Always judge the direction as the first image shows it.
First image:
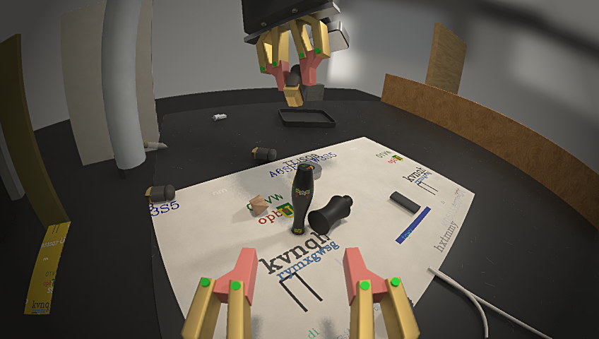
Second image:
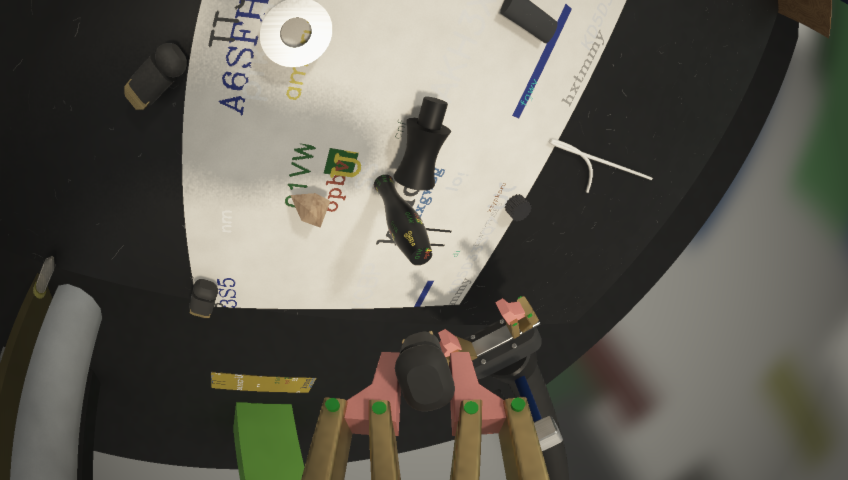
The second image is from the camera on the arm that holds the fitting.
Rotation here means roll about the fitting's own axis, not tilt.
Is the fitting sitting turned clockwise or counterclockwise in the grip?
clockwise
